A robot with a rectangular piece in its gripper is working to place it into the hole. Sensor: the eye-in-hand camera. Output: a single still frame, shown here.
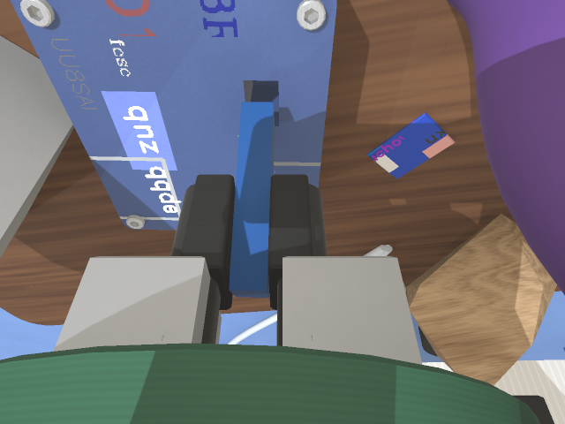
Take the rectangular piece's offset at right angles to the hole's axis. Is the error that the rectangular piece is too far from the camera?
Yes
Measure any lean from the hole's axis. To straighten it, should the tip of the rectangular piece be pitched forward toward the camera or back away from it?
The tip should be pitched back away from the camera.
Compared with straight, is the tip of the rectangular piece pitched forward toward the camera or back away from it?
The tip is pitched forward toward the camera.
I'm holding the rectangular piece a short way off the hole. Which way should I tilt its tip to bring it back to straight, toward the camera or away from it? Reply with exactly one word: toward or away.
away
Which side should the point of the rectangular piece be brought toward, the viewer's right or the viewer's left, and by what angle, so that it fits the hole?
The viewer's right, 3.0°
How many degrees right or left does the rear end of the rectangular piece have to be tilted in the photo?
3.0° left.
